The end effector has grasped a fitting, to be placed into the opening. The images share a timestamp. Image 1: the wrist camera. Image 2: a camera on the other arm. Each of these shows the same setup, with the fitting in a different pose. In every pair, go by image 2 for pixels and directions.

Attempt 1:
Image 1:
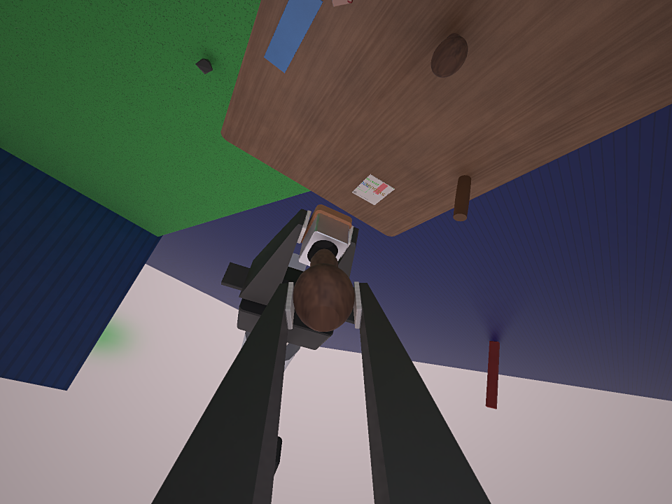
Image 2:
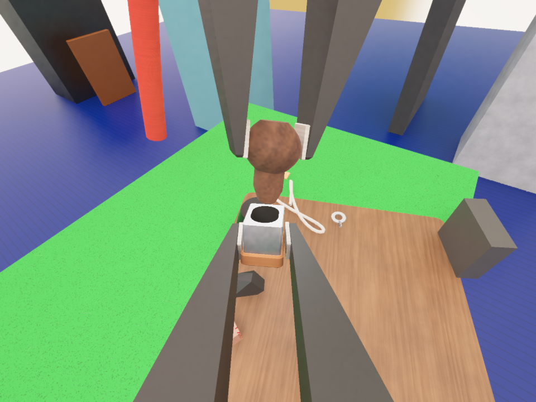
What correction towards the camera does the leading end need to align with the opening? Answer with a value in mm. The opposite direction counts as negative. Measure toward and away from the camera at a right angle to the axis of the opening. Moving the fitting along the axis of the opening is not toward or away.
4
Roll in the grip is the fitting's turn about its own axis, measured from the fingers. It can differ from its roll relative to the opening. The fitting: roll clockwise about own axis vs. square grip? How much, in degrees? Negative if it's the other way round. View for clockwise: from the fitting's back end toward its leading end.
0
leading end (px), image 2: (266, 199)
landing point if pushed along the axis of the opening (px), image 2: (266, 211)

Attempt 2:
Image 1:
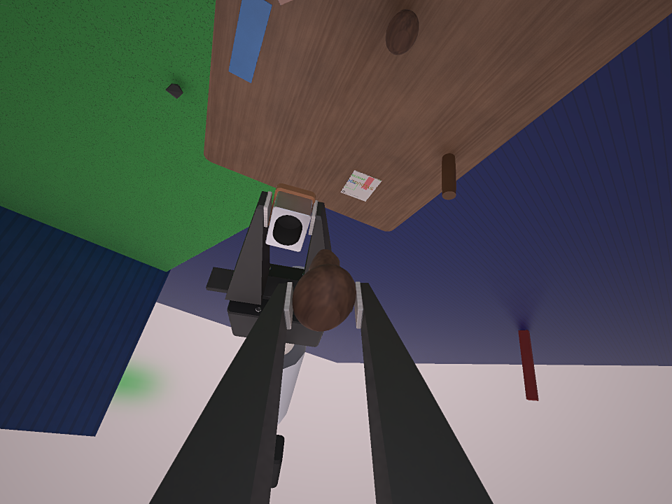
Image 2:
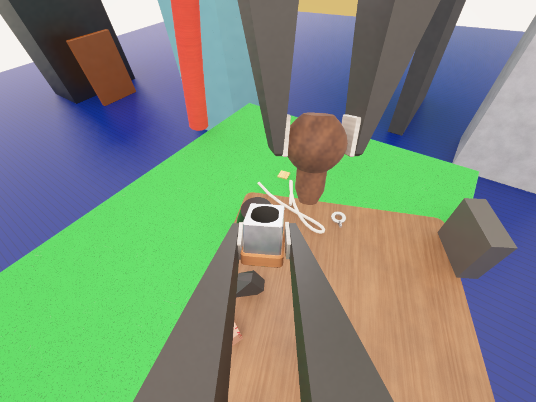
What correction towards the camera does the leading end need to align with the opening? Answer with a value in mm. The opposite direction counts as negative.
-4
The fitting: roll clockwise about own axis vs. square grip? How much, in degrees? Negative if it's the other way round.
22
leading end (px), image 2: (308, 199)
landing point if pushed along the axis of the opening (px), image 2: (306, 219)

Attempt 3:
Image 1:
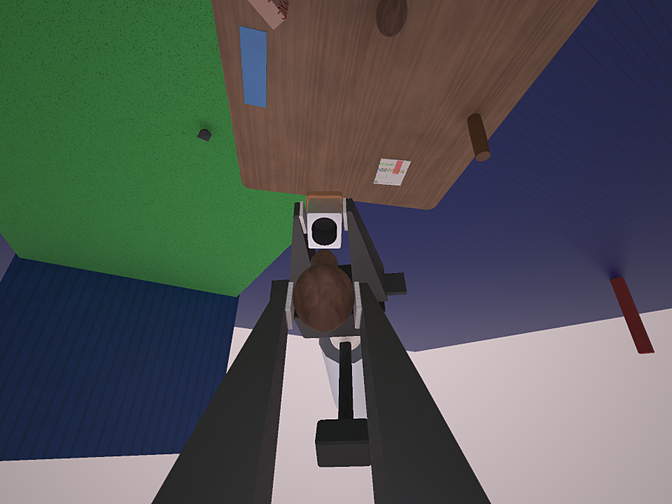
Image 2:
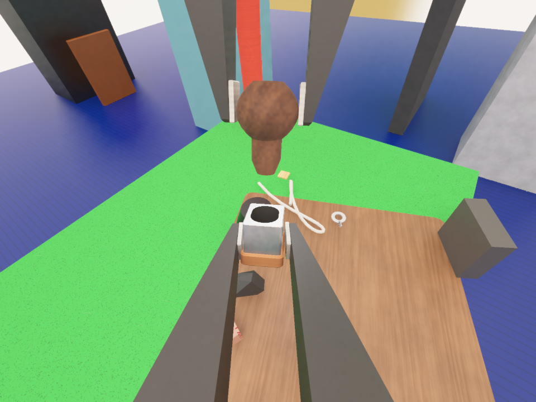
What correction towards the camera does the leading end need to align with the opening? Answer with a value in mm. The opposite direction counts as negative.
0
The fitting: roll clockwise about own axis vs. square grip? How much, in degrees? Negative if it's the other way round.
0
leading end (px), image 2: (266, 171)
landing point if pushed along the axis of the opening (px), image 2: (265, 213)

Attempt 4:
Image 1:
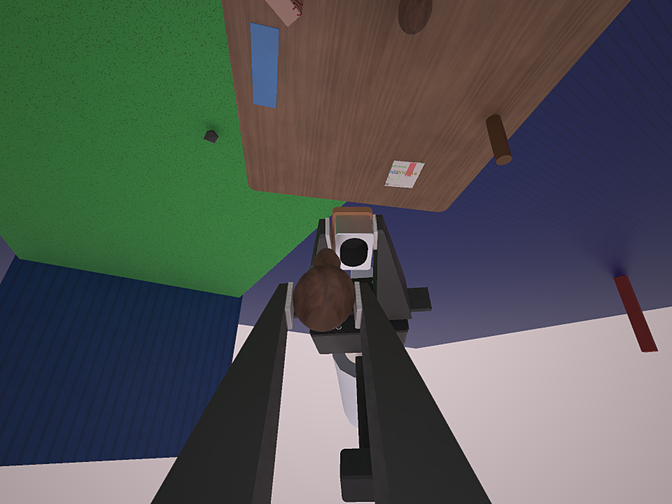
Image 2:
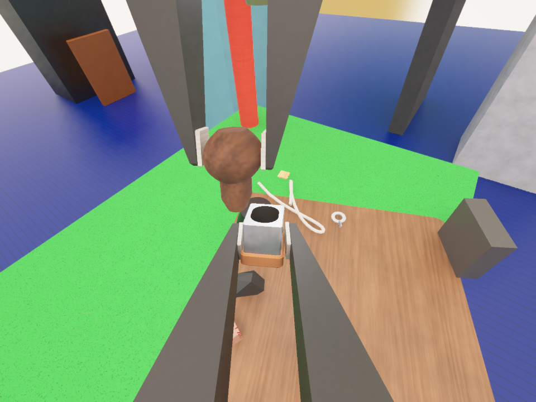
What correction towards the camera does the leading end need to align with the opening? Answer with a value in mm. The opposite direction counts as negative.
2
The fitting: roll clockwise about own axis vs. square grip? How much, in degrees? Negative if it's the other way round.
12
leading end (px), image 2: (237, 207)
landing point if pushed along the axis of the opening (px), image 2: (238, 212)
